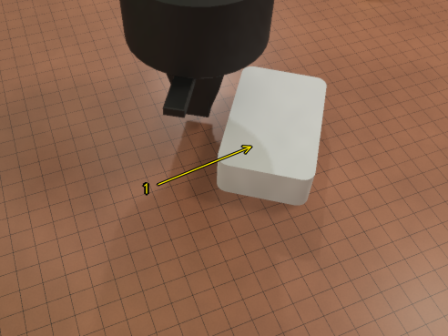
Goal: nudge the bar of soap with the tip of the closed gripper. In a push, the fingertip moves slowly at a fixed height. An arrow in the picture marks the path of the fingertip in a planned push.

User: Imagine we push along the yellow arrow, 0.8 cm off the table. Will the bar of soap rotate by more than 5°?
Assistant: Yes.
